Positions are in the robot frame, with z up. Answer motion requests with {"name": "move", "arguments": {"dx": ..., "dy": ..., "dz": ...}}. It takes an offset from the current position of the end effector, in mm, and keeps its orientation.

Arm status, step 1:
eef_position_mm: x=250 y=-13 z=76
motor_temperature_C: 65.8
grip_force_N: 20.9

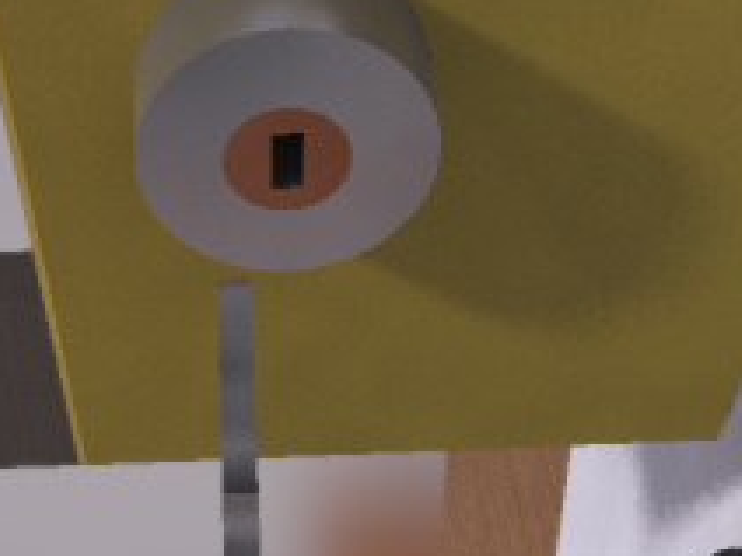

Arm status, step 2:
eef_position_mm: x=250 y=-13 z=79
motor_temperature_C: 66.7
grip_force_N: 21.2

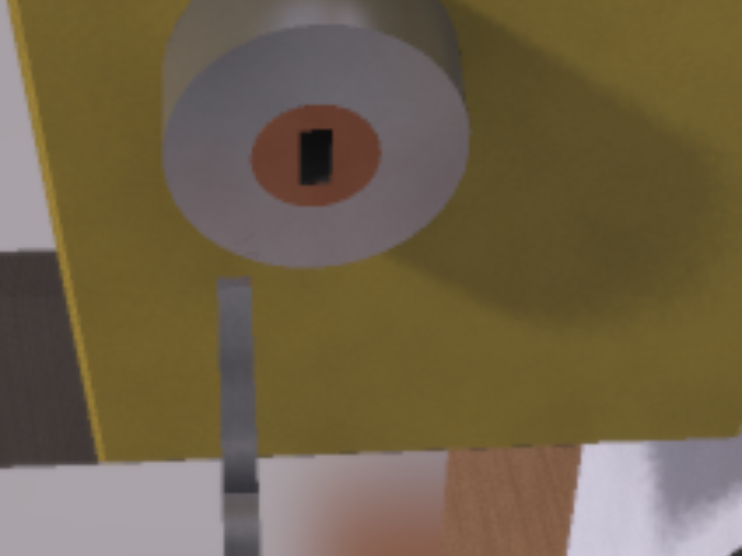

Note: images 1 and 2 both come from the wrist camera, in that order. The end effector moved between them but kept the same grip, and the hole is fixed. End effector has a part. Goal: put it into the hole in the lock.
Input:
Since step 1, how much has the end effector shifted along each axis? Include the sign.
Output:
x=0 y=0 z=3
